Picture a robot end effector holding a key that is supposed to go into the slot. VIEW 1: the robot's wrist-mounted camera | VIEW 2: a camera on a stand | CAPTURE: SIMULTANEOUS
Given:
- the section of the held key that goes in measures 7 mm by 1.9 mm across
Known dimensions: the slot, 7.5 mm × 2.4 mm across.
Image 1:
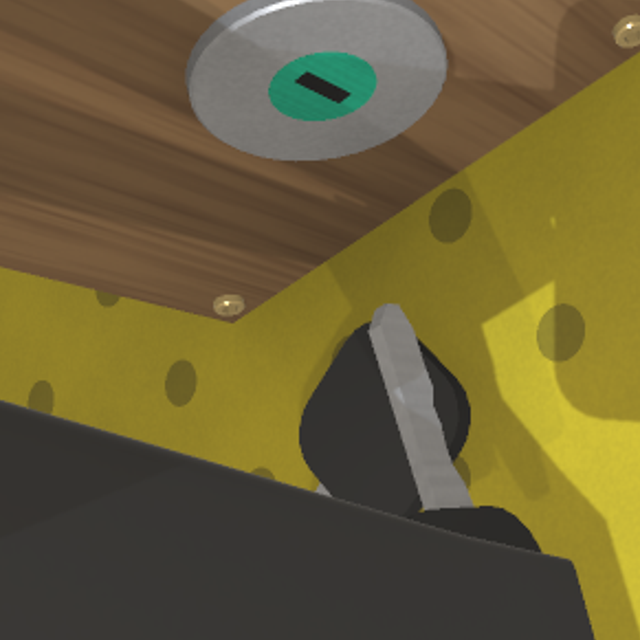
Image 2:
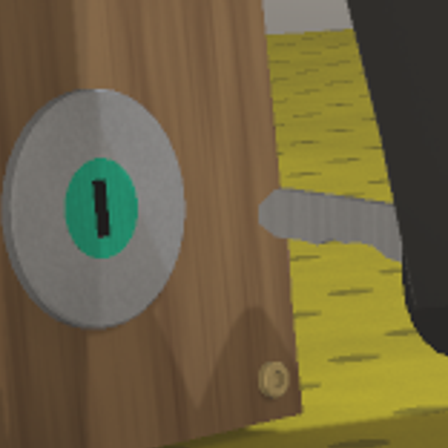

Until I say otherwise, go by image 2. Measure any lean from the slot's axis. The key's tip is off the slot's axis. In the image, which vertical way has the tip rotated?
Up
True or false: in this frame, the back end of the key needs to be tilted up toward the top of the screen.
True
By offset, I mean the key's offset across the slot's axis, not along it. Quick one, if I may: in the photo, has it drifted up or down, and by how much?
Down, 0.7 mm
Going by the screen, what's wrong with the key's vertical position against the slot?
It's low
